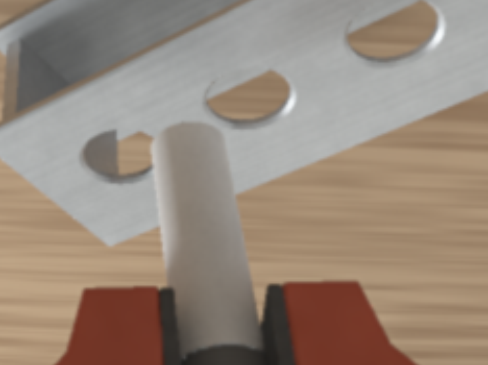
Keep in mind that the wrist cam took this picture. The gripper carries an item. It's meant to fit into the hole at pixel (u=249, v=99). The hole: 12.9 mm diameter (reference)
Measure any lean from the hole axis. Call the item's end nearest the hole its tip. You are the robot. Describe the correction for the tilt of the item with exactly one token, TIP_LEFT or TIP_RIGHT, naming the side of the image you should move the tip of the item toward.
TIP_RIGHT
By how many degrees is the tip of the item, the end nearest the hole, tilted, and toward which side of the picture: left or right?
2° to the left
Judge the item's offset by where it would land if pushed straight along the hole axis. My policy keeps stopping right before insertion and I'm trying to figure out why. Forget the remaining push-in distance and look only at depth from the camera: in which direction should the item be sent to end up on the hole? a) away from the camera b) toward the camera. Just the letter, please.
a
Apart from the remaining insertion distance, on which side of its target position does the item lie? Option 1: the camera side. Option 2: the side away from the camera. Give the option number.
1
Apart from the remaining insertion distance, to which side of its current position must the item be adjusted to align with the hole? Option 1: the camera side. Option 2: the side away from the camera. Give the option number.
2
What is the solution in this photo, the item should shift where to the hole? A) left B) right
B
